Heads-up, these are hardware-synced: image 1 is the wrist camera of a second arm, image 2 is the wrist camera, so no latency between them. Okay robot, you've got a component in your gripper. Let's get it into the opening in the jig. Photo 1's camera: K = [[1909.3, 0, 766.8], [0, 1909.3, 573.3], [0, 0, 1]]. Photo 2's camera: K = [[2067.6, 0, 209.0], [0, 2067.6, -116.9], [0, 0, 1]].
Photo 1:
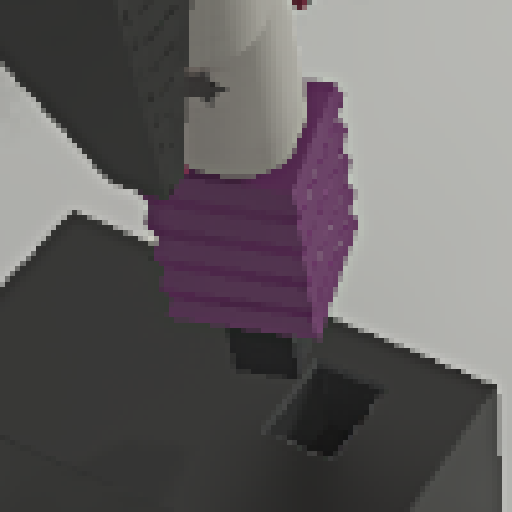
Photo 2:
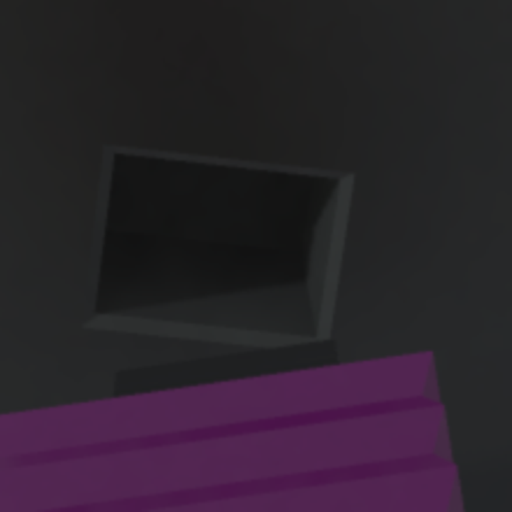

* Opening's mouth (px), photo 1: [324, 408]
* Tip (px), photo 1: [279, 343]
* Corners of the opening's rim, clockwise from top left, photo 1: [318, 361], [381, 388], [331, 456], [266, 428]
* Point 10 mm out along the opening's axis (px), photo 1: [318, 366]
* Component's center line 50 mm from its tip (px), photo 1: [229, 70]
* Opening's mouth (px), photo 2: [217, 250]
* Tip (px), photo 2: [238, 423]
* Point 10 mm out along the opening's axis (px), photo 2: [221, 314]
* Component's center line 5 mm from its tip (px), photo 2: [238, 466]
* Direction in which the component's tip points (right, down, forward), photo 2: [0.01, -0.23, 0.97]
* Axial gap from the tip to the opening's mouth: 13.8 mm
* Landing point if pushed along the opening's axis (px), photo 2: [230, 325]
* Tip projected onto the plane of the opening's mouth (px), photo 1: [290, 402]
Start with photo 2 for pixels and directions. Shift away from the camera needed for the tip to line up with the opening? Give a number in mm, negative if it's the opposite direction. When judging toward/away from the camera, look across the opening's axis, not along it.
-5.2
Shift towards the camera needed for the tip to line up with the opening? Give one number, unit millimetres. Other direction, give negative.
5.2
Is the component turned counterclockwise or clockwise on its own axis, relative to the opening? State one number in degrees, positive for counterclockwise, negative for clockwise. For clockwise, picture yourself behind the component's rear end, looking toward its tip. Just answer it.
17
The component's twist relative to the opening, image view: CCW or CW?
CCW
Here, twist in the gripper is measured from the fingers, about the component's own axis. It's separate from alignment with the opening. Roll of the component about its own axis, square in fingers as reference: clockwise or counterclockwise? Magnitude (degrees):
Counterclockwise, 10 degrees
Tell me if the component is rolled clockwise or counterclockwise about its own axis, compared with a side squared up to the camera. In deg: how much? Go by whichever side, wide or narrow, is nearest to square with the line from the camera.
Counterclockwise, 9 degrees
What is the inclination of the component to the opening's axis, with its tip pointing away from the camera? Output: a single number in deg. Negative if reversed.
-1
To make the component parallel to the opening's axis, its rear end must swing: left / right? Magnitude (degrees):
Right, 2 degrees
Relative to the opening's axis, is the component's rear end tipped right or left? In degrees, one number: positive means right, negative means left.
-2
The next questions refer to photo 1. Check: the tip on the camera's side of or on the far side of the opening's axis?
Far side
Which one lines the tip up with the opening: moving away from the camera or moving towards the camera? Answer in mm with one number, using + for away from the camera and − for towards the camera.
-2.0
